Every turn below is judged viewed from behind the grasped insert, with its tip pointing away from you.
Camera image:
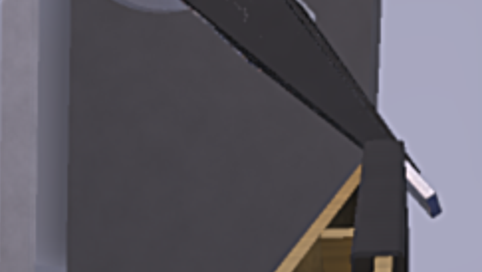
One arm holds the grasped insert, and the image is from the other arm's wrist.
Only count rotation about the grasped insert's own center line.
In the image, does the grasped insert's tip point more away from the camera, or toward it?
Toward

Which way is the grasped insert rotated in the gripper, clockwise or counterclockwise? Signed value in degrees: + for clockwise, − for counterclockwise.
-15.4

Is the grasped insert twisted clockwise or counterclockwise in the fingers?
Counterclockwise
